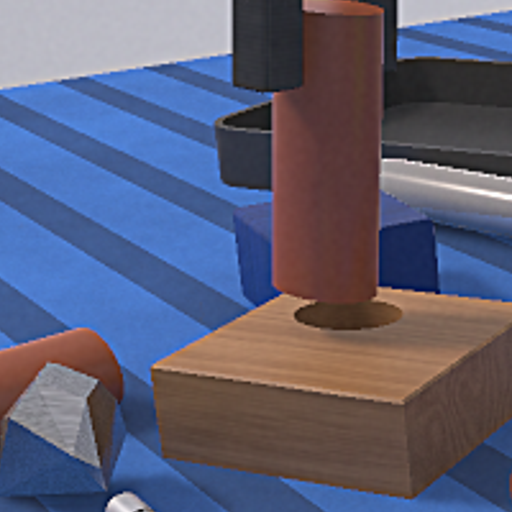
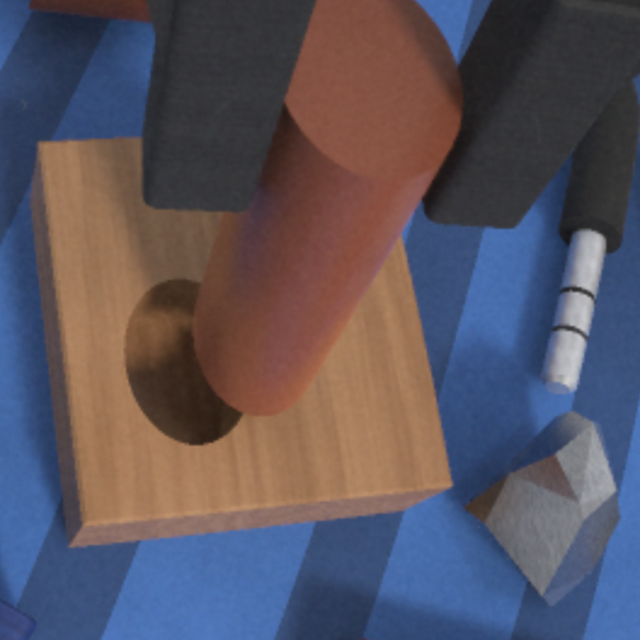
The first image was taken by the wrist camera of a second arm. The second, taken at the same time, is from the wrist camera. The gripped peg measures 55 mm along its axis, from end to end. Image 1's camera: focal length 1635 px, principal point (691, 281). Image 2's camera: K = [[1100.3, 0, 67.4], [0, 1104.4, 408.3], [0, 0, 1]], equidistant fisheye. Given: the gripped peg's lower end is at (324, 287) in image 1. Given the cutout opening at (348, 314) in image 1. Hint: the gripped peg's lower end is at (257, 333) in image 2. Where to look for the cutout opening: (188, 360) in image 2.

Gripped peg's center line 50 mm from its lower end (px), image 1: (328, 32)
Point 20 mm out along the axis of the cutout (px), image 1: (338, 219)
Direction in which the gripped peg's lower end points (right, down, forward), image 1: [-0.08, 0.95, 0.30]
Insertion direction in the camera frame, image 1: [0.03, 0.94, 0.33]
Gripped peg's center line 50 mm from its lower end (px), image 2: (355, 102)
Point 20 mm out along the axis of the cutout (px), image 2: (223, 307)
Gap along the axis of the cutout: 8 mm
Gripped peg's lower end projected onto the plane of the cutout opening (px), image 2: (241, 353)
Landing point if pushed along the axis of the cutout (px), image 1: (329, 326)
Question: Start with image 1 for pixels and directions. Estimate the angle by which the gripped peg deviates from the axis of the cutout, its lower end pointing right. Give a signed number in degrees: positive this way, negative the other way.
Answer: -6
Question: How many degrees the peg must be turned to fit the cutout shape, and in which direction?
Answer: 8° counterclockwise
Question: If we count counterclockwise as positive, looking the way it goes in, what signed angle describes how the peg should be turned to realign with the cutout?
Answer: 8°
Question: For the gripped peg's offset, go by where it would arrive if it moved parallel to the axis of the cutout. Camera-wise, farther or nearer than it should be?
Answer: Nearer
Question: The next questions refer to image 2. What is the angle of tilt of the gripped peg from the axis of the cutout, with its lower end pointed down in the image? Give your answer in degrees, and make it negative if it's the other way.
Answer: +5
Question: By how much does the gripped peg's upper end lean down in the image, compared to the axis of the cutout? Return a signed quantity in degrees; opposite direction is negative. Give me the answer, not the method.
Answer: -5
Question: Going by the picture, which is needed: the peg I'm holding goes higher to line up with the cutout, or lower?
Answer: lower
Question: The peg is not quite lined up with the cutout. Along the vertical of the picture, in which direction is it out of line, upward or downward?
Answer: Upward
